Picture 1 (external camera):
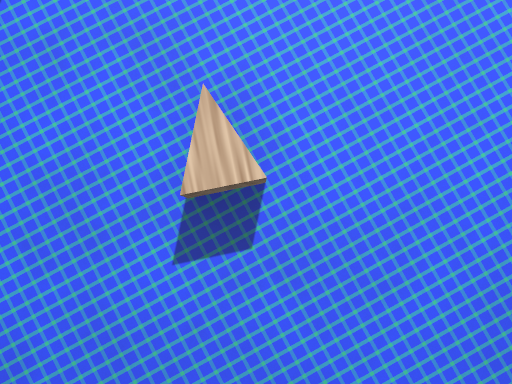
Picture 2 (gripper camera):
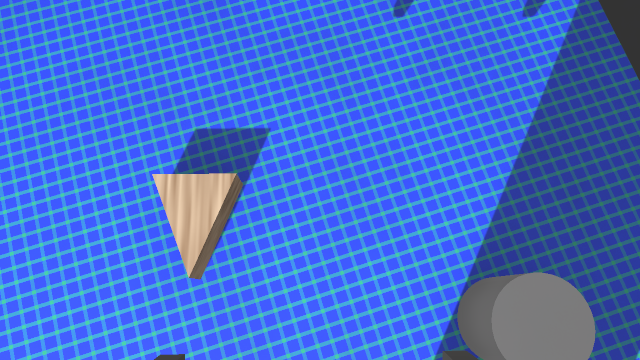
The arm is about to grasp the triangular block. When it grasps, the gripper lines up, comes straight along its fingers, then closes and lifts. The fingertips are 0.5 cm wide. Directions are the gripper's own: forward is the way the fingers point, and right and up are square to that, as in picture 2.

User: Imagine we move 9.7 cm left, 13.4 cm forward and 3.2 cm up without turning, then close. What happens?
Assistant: A finger hits the triangular block on the way in.

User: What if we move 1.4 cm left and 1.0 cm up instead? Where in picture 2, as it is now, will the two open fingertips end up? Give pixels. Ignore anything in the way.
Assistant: (133, 323) and (391, 320)
